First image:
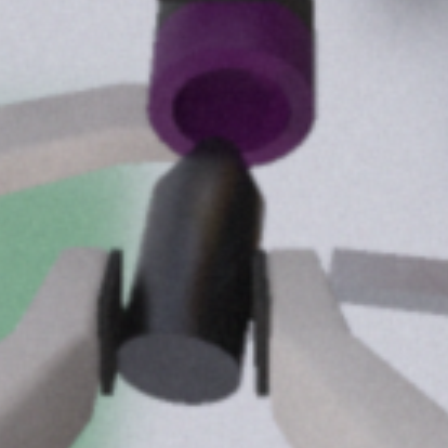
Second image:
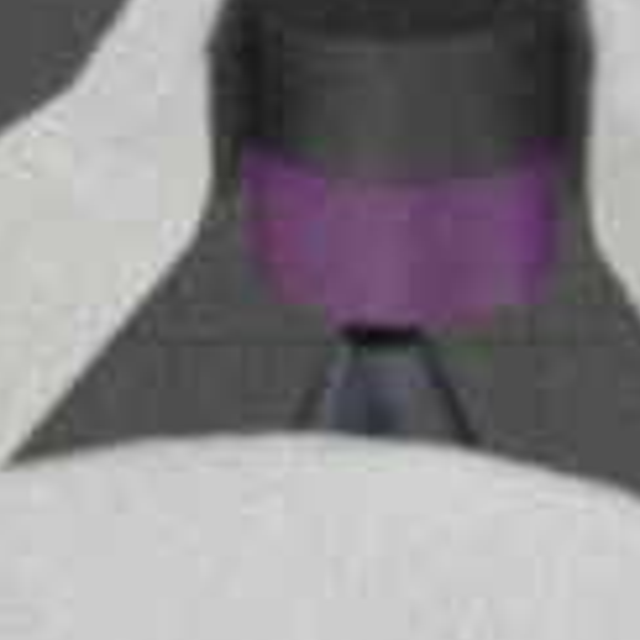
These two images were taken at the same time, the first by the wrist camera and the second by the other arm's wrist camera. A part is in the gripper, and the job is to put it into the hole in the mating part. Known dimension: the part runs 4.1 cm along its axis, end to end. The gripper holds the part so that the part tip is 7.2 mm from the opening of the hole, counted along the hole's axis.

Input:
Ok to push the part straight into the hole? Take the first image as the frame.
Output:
No. Tilt the part's rear end 5° right, pivoting on its tip. Shift the part 2 mm right and 2 mm closer to the camera. Then guide it straight in.
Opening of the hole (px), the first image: (231, 112)
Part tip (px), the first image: (217, 153)
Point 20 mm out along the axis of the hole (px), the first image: (226, 209)
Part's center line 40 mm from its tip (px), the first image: (178, 367)
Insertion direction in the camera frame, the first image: [0.06, -0.81, 0.58]
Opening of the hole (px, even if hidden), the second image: (402, 251)
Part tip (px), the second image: (382, 334)
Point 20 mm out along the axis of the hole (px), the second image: (401, 448)
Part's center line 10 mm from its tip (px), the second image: (382, 437)
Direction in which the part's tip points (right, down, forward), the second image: [0.01, -0.97, -0.25]
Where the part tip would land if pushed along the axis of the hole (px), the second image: (382, 260)
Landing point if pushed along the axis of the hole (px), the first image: (219, 119)
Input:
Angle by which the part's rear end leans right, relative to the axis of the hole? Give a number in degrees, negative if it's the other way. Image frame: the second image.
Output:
0
